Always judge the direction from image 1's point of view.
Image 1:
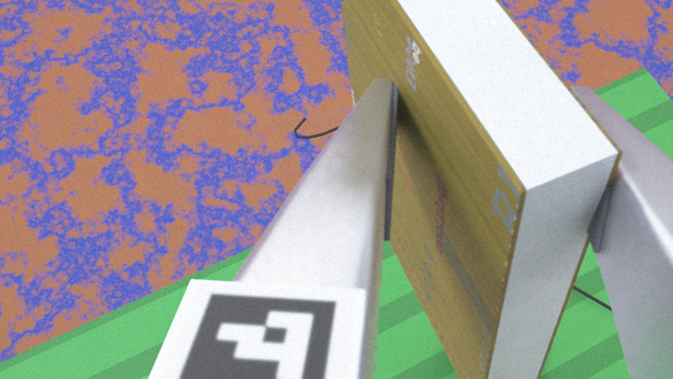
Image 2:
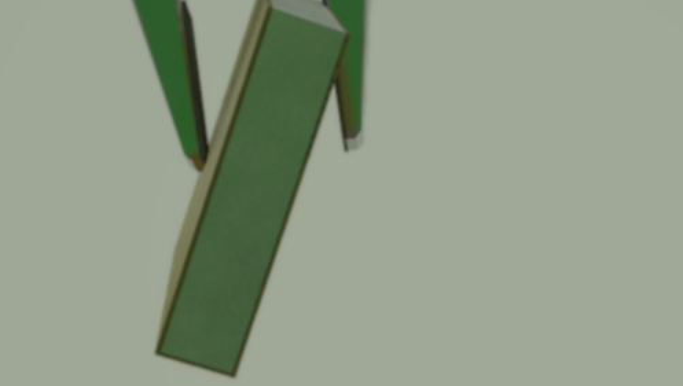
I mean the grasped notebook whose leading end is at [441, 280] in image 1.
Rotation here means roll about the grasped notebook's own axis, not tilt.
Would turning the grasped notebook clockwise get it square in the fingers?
Yes
